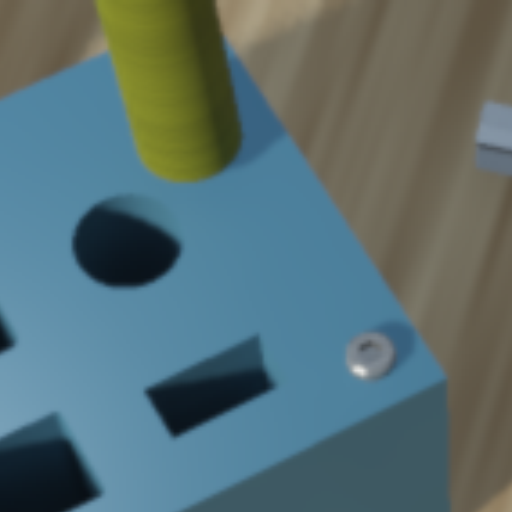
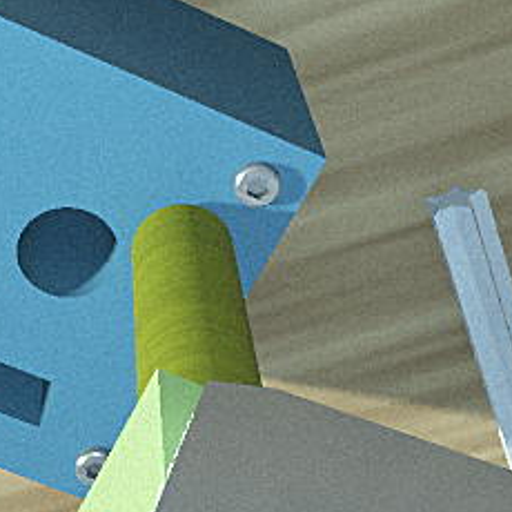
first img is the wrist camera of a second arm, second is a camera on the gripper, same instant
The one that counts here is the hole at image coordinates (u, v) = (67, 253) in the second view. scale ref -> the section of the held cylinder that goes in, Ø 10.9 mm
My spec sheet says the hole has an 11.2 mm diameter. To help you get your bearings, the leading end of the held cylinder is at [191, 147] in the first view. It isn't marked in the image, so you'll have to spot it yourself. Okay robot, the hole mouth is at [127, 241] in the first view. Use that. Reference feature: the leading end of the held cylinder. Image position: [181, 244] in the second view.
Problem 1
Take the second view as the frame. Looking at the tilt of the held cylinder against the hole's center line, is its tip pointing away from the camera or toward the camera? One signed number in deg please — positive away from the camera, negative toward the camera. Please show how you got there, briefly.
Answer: If it were straight, the held cylinder would be seen about 29° from end-on
It's seen about 26° from end-on
Its back end leans 29 - 26 = 3° toward the camera, so its tip points away from the camera
Answer: 3
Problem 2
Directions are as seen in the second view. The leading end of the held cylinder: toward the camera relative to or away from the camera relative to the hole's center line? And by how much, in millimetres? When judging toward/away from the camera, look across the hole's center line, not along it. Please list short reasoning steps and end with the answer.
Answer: The second view: tip at [181, 244], hole at [67, 253]
The first view: tip at [191, 147], hole at [127, 241]
Let g be the gap along the axis, d the offset away from the second view's camera, and s the offset to the right in the second view
s ≈ 12.4 mm
In the second view it looks -1.7 mm out along the axis: 0.49 g + 0.87 d - 0.08 s = -1.7
In the first view it looks 7.5 mm out along the axis: 0.58 g - 0.62 d + 0.53 s = 7.5
Solving: g = 0.5 mm, d = -1.1 mm
Answer: 1.1 mm toward
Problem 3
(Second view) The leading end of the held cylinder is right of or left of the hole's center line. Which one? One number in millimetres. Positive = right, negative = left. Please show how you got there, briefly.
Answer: Tip at [181, 244], hole at [67, 253]
Gap along the axis ≈ 0.5 mm
Pushed straight in, it lands at [181, 242]
Its miss has a component of 113.7 px right
Scale that way ≈ 9.2 px/mm
Offset = 113.7 / 9.2 = 12.4 mm
Answer: 12.4
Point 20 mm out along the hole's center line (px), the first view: [93, 112]
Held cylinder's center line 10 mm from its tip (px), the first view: [175, 80]
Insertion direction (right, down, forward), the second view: [0.01, -0.40, 0.92]
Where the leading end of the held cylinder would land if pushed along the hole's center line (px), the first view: [191, 150]
